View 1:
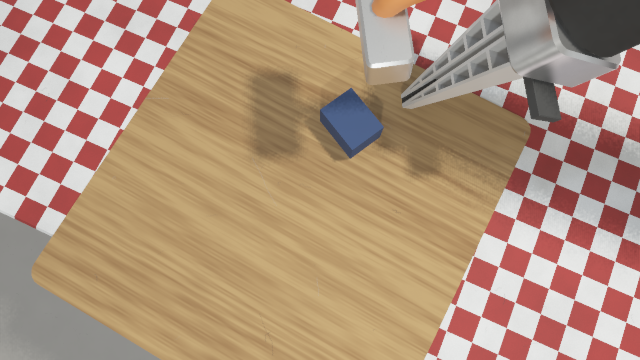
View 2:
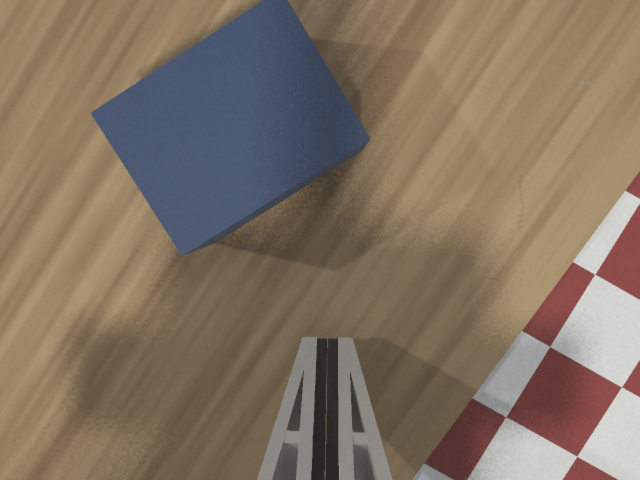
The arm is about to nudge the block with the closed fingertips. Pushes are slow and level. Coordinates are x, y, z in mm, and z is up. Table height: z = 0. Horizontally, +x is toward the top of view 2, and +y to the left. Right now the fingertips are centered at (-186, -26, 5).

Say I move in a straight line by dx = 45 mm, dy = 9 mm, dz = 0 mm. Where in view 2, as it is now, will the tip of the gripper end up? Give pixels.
(288, 148)

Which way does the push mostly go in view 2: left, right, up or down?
up

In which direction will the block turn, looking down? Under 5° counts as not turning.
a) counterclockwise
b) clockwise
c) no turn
a
